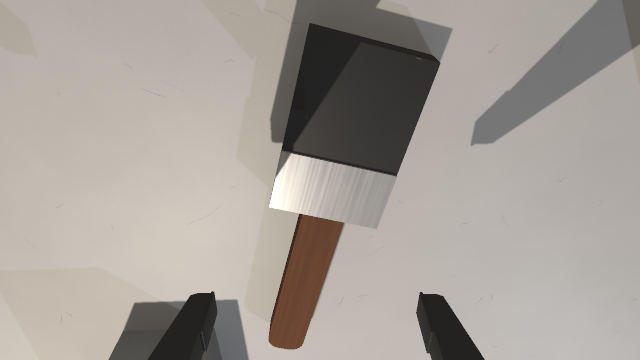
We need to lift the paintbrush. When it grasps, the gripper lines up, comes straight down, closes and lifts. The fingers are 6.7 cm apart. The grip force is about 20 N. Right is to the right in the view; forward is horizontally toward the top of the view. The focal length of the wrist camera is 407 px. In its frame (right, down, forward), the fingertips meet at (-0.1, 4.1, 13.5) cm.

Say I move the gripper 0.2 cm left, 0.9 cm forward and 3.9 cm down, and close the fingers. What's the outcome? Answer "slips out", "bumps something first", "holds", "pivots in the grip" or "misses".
misses

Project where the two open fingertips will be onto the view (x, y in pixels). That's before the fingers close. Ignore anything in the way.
(229, 213) and (395, 214)

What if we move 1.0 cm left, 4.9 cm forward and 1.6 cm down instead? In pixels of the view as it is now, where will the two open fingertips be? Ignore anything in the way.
(175, 148) and (394, 149)

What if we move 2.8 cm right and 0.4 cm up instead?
(298, 310) and (505, 311)

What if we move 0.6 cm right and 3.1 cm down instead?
(248, 243) and (417, 243)

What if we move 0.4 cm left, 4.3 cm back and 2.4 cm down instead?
(230, 331) and (384, 332)

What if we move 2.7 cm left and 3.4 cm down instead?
(166, 238) and (332, 239)

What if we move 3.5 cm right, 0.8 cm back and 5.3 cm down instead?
(321, 225) and (468, 226)
